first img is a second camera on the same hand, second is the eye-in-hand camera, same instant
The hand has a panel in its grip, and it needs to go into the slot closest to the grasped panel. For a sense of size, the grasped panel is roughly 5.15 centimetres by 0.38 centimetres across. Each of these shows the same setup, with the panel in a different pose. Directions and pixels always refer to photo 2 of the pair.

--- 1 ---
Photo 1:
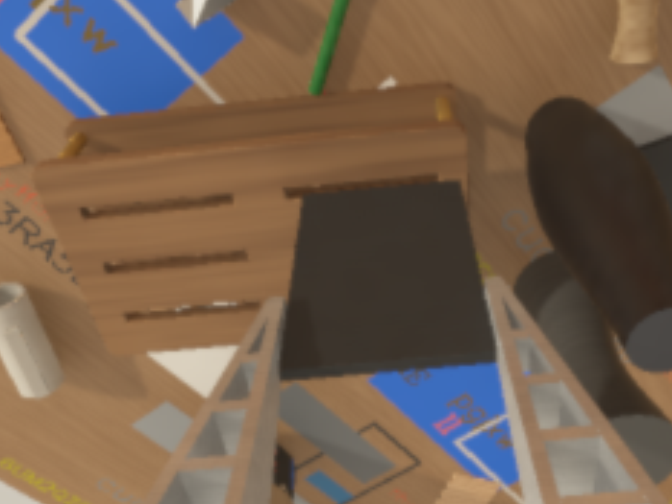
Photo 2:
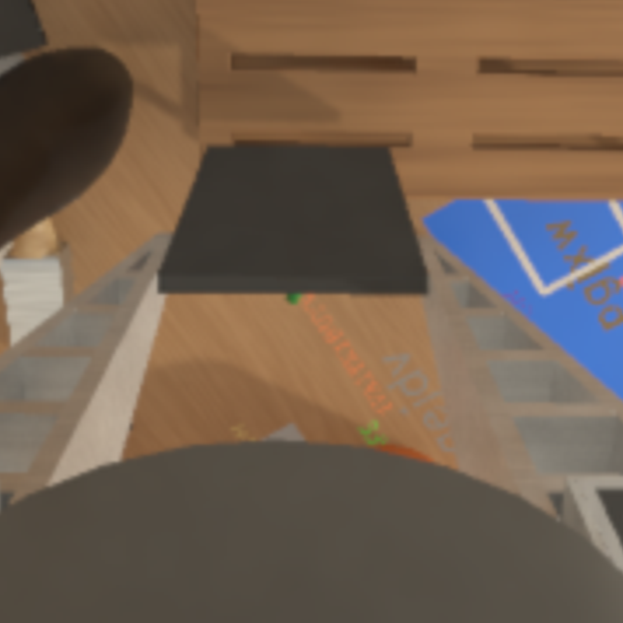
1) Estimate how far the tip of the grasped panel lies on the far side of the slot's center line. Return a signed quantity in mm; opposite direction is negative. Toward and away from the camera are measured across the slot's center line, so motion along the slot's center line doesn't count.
1

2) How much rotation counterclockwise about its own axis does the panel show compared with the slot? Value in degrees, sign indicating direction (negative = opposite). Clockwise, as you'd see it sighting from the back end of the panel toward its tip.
0.0

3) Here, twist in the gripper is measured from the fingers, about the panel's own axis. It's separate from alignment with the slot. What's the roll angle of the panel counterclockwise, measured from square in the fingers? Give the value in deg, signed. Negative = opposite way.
0.0
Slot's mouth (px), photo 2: (321, 139)
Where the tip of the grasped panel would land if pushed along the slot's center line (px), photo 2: (299, 144)
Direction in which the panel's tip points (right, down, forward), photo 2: [-0.02, -0.31, 0.95]

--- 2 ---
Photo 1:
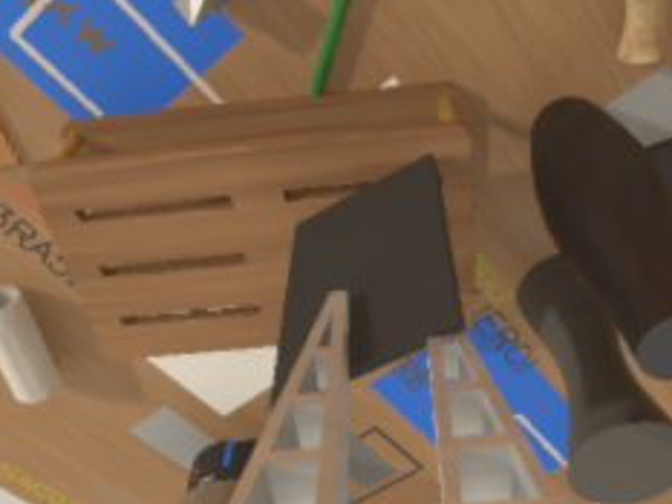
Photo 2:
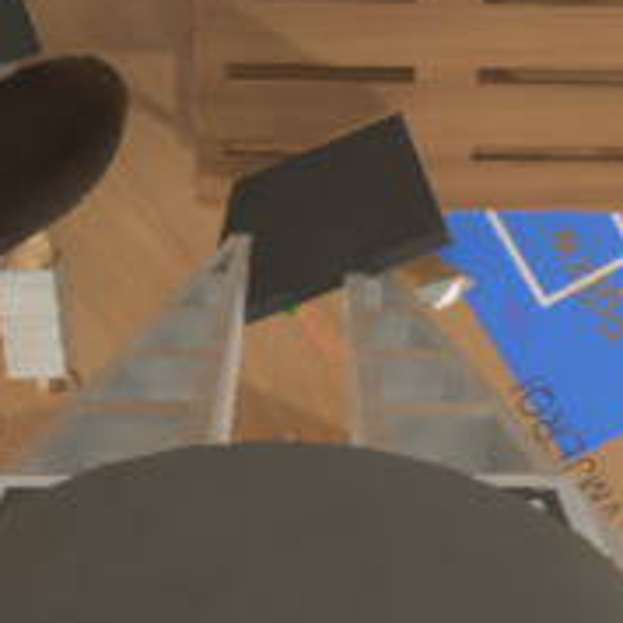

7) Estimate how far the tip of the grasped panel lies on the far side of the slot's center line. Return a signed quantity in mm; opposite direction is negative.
0

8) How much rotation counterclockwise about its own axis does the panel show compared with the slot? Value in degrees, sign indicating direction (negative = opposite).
24.2

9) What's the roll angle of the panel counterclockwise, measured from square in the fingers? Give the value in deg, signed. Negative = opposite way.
24.2
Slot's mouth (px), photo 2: (319, 150)
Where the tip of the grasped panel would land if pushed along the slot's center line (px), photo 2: (318, 149)
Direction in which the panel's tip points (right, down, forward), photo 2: [-0.02, -0.31, 0.95]

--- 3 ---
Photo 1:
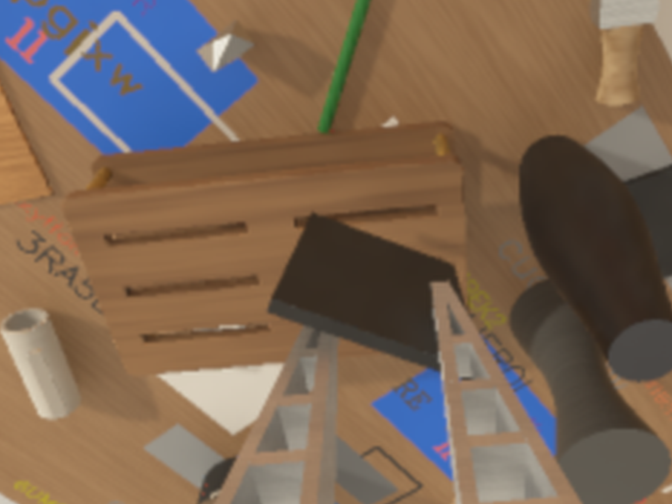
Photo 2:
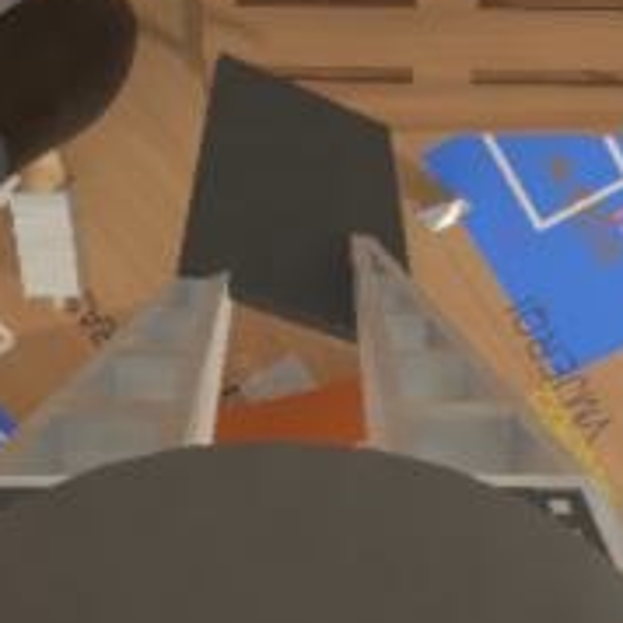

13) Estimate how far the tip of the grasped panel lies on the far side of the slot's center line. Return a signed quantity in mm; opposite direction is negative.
0

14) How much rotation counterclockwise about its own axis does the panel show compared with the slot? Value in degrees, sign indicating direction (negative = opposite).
-26.1

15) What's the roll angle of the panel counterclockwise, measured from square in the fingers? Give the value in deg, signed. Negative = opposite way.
-26.1
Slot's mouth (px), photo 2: (323, 74)
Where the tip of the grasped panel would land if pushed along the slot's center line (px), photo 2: (305, 74)
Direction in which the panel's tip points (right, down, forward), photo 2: [-0.02, -0.57, 0.82]
